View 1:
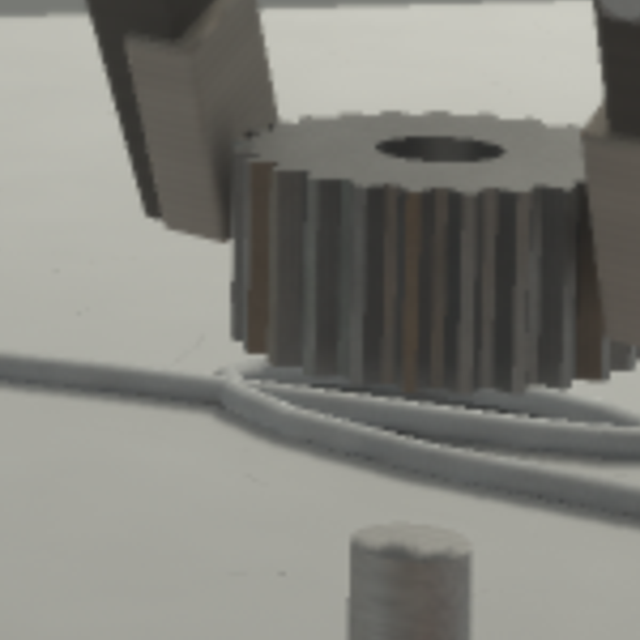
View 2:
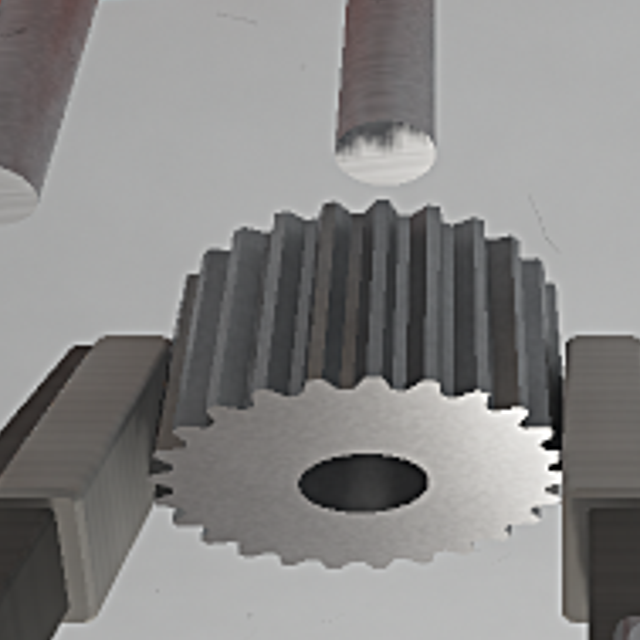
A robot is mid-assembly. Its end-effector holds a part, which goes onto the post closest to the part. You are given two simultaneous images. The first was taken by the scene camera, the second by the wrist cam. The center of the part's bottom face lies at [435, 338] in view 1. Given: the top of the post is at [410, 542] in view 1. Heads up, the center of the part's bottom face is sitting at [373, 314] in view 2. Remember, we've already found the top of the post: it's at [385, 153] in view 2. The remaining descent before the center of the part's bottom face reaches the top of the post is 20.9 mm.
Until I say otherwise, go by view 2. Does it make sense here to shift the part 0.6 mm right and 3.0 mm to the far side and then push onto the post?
Not yet. That move goes the wrong way. Move the part 0.6 mm right and 3.0 mm to the near side. Then slide it straight on.
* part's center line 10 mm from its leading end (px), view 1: [438, 242]
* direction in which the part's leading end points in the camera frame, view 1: [0.00, 0.99, 0.13]
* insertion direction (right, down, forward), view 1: [0.01, 0.99, 0.12]
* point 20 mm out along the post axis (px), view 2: [379, 292]
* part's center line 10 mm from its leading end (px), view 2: [368, 396]
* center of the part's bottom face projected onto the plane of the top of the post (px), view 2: [379, 169]
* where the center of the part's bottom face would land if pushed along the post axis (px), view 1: [432, 537]
